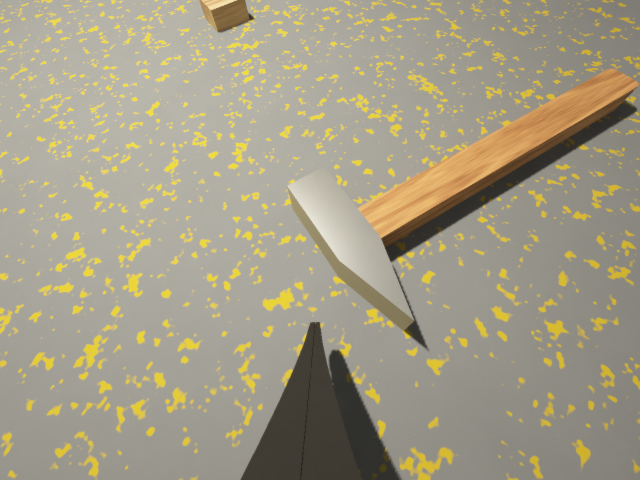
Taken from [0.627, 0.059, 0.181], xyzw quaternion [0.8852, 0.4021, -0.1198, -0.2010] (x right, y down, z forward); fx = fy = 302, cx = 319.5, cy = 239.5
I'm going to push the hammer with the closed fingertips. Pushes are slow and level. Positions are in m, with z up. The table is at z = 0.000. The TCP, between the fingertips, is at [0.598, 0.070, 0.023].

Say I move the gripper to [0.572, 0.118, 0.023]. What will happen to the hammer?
It slides along with almost no turn.

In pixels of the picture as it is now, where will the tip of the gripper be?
[349, 238]
